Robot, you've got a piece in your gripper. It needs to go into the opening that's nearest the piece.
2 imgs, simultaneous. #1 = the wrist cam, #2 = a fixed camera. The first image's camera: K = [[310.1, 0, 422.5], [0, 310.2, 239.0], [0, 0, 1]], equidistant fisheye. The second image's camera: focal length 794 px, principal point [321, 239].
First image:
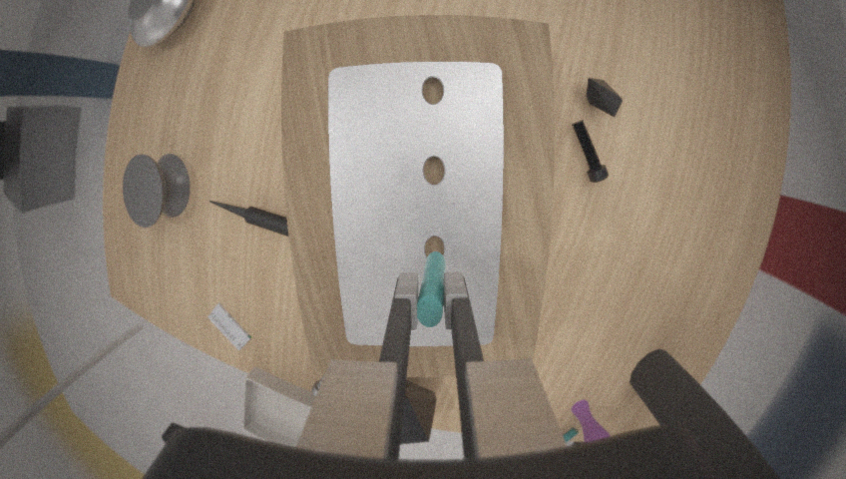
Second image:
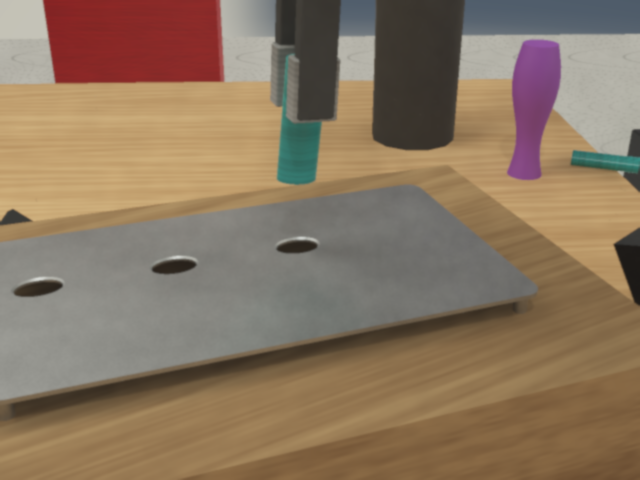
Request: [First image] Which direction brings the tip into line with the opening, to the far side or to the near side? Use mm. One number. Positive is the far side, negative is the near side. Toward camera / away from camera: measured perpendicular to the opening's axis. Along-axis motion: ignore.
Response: 0

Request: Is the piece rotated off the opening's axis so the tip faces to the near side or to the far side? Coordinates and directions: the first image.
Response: near side

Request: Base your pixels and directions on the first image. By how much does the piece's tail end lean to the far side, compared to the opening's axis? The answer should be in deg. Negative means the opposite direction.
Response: +4
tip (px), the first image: [435, 264]
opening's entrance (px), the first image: [434, 249]
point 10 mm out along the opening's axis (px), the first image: [435, 254]
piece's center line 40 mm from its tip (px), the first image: [430, 304]
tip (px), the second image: [296, 178]
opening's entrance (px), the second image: [297, 245]
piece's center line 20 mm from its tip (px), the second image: [301, 128]
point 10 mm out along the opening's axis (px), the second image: [296, 222]
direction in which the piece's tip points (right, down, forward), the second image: [-0.10, 0.87, 0.49]
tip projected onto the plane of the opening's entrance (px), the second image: [297, 245]
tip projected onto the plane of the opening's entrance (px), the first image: [434, 249]
